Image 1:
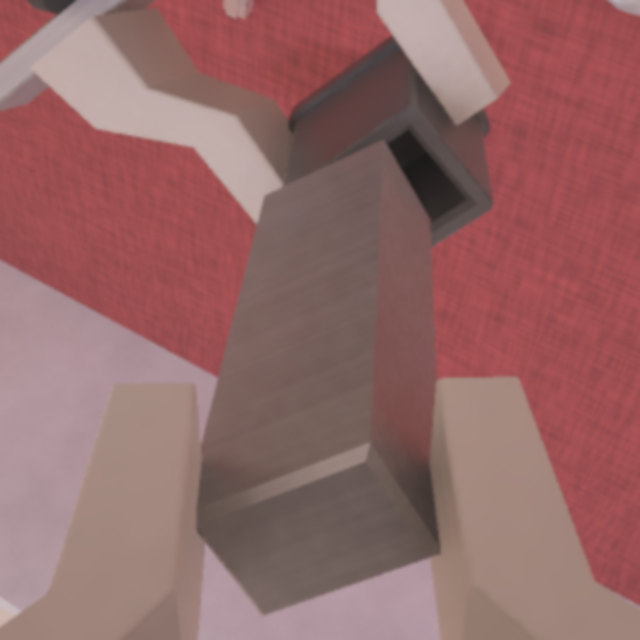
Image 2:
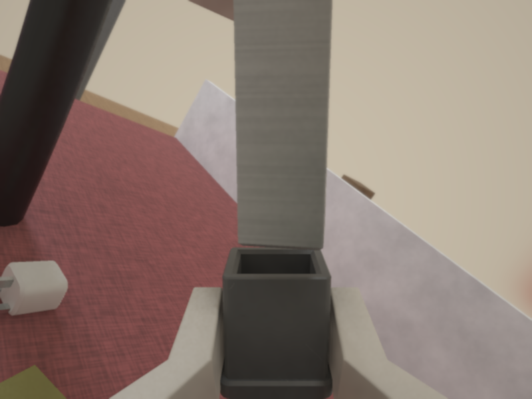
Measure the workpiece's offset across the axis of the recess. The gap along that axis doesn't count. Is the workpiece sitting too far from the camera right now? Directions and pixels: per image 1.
No
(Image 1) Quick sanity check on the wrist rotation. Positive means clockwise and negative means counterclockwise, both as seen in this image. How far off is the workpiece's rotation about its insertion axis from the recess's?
10°
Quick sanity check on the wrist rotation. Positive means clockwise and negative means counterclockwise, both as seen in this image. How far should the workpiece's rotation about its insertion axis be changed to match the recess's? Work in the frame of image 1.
-10°
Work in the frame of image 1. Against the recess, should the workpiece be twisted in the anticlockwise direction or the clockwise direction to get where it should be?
anticlockwise
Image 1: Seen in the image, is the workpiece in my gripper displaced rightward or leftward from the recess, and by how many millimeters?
Leftward, 6 mm
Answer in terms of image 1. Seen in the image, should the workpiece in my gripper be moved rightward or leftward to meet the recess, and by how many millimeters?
Rightward, 6 mm
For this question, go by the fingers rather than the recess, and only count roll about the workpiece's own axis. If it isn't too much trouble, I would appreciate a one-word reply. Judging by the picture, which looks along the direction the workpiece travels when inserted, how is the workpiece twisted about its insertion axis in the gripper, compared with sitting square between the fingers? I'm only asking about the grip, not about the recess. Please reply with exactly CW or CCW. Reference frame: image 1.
CCW
